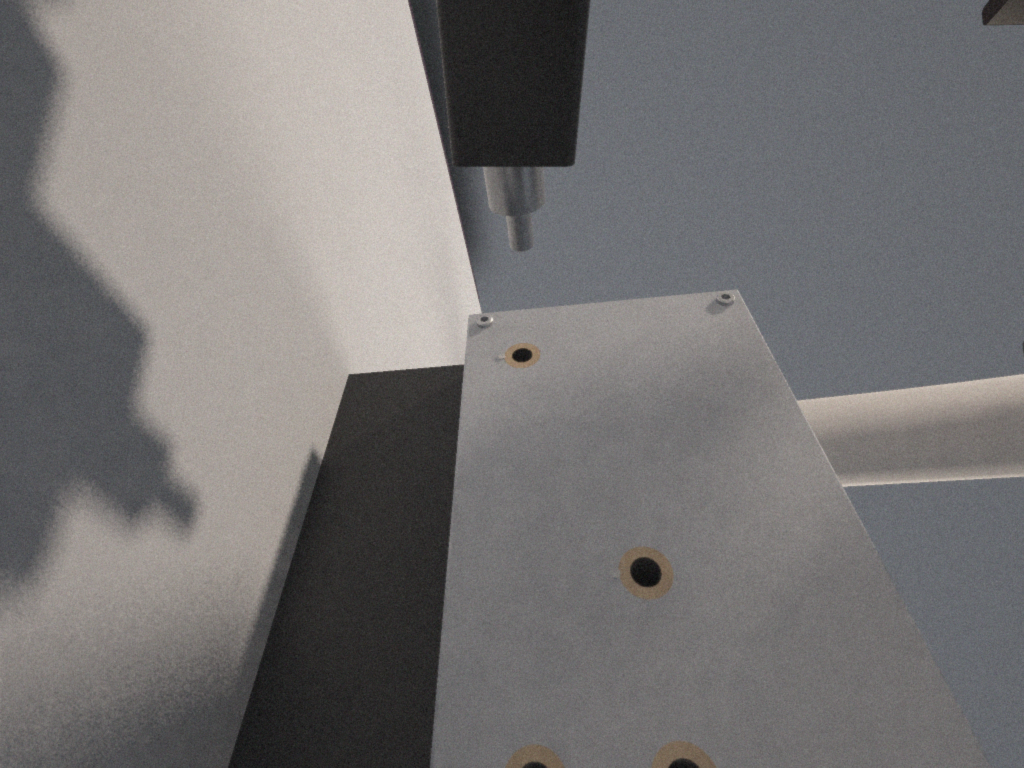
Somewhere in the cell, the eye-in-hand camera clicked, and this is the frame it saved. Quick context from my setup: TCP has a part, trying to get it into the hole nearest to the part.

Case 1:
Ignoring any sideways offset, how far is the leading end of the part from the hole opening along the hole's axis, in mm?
33.7 mm

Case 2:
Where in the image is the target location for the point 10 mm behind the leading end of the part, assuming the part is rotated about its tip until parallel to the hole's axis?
(517, 206)

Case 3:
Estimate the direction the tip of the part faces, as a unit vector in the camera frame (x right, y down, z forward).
[0.11, 0.68, 0.73]

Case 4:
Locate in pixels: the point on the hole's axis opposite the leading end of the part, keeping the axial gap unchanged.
(507, 248)

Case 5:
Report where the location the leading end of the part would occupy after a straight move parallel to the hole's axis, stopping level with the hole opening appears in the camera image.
(534, 354)

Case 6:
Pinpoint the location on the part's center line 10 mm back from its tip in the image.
(517, 206)

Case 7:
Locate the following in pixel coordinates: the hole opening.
(522, 355)

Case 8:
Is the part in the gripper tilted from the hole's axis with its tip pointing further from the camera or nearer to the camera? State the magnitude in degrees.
0°
